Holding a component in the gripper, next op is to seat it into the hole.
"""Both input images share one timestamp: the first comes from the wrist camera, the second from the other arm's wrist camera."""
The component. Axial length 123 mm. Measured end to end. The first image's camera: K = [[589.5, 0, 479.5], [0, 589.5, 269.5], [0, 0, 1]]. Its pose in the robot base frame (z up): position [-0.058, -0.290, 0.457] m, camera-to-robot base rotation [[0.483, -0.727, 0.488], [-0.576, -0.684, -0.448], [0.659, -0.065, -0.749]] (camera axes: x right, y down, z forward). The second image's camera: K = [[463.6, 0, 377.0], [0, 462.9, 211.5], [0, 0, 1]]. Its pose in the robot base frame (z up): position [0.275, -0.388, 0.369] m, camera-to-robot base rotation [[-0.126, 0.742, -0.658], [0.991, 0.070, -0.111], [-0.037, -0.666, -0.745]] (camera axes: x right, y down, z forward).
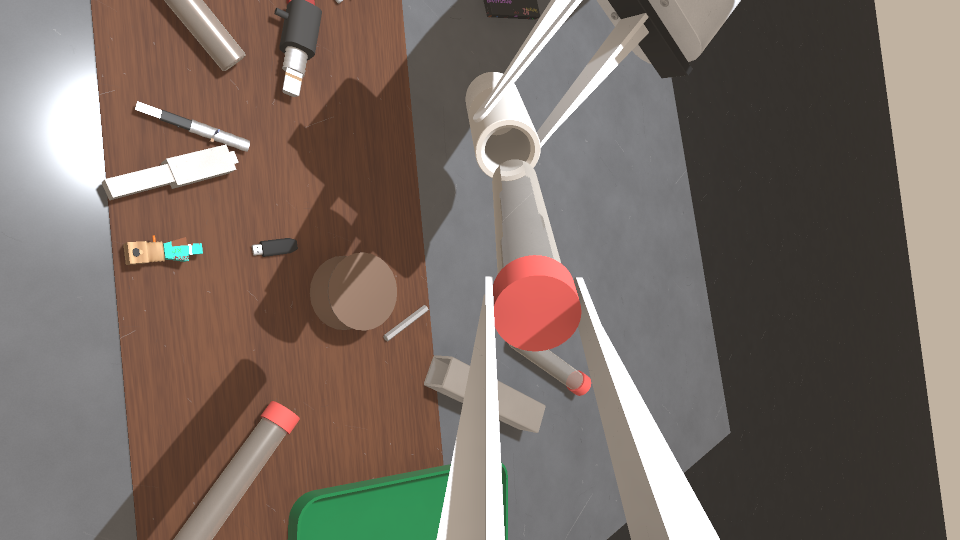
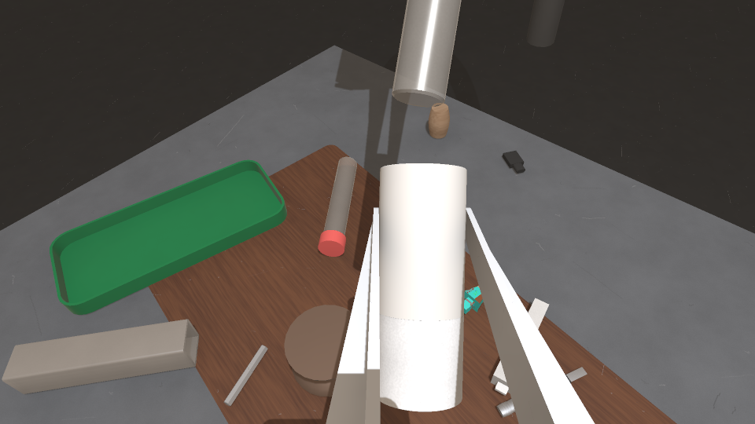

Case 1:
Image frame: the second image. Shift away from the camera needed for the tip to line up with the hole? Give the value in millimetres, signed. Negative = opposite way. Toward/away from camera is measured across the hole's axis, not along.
-2.2
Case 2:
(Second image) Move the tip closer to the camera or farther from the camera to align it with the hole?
closer
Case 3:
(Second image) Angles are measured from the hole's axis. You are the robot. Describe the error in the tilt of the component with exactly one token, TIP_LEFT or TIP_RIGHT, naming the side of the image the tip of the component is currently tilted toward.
TIP_LEFT
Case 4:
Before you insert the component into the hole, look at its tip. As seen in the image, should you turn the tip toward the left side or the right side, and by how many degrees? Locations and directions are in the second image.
The right side, 8 degrees
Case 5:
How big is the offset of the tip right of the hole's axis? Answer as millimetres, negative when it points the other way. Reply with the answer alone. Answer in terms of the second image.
-2.7
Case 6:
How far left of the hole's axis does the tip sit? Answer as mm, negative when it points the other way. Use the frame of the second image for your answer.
2.7
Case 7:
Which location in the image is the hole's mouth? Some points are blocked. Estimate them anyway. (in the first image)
(508, 151)
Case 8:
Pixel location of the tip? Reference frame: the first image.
(514, 180)
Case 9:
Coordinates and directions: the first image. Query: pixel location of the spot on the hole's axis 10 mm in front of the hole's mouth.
(510, 158)
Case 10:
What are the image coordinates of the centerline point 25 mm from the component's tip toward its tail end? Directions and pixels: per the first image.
(517, 198)
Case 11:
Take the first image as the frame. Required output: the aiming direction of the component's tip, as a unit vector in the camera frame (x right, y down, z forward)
[0.00, -0.45, 0.89]
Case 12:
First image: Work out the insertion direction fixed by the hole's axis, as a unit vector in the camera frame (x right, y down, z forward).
[-0.08, -0.55, 0.83]
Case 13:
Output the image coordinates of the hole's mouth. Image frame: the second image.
(423, 169)
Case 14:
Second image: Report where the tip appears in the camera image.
(417, 100)
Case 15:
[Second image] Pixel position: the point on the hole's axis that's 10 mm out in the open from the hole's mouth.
(423, 143)
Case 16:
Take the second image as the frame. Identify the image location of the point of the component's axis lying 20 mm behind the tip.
(425, 51)
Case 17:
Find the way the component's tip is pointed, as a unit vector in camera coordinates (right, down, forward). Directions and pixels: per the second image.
[-0.16, 0.99, -0.02]
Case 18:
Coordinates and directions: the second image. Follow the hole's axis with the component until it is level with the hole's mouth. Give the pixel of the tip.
(416, 169)
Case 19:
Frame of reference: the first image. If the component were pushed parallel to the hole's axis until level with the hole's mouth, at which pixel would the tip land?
(507, 157)
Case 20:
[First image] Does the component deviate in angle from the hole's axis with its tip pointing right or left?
right
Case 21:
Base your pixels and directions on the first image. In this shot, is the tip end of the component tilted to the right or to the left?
It's tilted to the right.
